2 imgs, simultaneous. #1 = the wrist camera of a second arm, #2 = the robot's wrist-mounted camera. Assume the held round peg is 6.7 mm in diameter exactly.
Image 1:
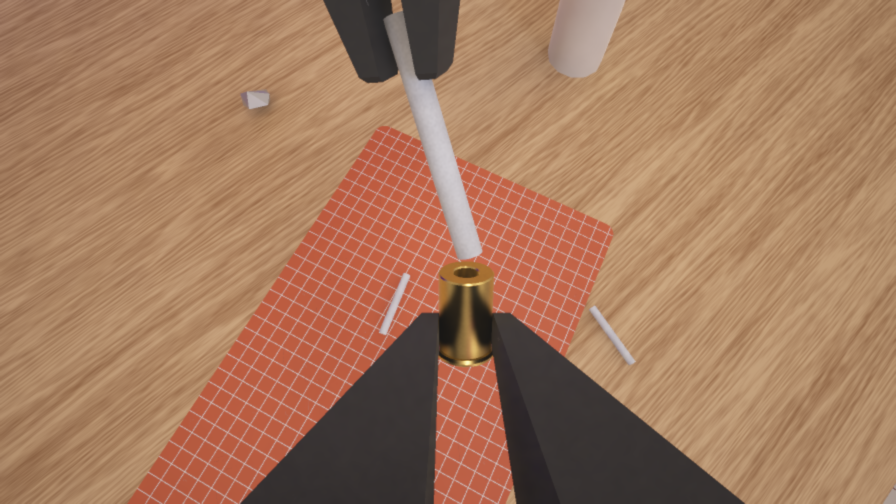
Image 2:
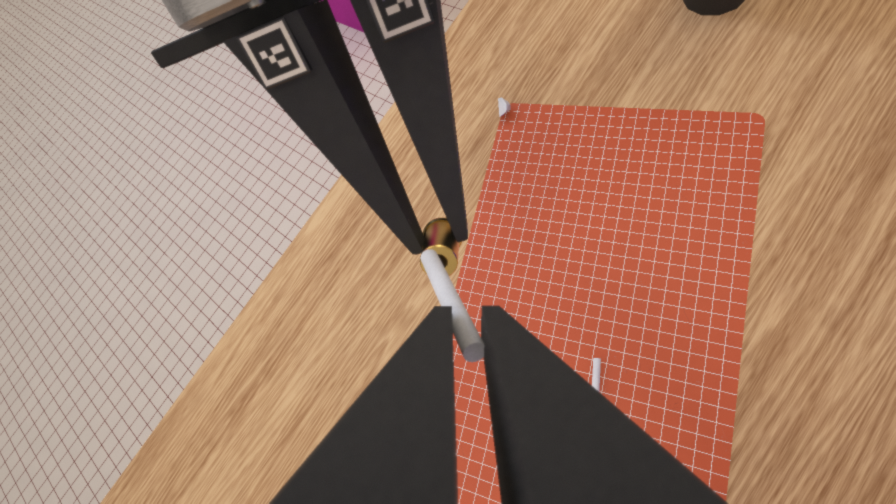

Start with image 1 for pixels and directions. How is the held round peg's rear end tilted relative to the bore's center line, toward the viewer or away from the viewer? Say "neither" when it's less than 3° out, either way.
away
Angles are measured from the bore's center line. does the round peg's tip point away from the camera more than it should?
no
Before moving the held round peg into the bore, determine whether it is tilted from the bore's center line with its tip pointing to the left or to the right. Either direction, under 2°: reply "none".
right
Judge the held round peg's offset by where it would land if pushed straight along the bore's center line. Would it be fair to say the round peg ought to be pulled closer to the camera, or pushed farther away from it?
pushed
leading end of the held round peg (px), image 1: x=469, y=254
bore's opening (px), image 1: x=466, y=271
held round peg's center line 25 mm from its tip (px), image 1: x=441, y=160
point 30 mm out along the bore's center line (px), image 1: x=468, y=166
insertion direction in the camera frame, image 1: [0.00, 0.92, 0.38]
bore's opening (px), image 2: x=438, y=262
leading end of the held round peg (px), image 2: x=429, y=257
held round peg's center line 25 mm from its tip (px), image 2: x=445, y=290
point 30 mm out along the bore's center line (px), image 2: x=432, y=303
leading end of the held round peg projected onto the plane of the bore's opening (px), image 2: x=431, y=247
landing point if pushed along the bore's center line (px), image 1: x=469, y=284
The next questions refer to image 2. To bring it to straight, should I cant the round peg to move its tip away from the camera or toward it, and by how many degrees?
Tip toward the camera, 3°
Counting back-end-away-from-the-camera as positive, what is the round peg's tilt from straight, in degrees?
-3 degrees
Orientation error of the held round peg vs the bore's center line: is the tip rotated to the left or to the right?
left
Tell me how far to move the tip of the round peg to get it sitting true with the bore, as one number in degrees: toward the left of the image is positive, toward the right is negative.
-18°
